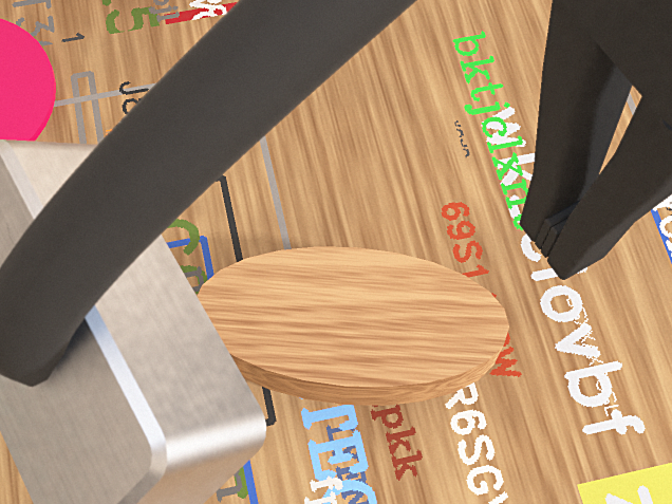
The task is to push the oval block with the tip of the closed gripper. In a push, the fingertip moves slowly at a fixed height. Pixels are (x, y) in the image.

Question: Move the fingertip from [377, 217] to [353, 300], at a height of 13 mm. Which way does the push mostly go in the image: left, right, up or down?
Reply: down

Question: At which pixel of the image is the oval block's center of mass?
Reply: [350, 326]

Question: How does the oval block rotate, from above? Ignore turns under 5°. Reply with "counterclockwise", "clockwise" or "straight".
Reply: straight
